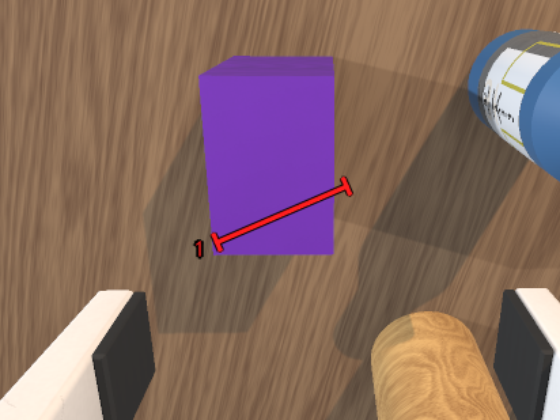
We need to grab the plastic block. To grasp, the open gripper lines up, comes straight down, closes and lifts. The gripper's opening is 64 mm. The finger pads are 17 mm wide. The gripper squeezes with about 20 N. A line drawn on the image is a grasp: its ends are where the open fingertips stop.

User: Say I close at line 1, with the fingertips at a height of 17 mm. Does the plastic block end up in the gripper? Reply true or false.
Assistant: false
